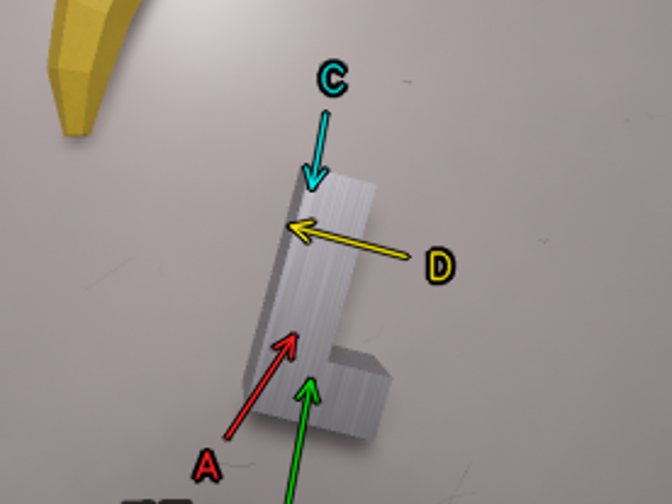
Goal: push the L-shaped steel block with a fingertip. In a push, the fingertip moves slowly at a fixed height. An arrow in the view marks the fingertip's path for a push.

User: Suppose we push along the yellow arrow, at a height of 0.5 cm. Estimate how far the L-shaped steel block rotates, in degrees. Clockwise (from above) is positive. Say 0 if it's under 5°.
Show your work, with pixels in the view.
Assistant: The push goes from (406, 256) to (291, 226).
In the view, it goes mostly left.
The center of mass is at (313, 311). Projected to the push's height, it's at (309, 305).
The push's line passes above the center of mass.
Pushing left, above the center of mass, turns it counterclockwise.
Answer: -45
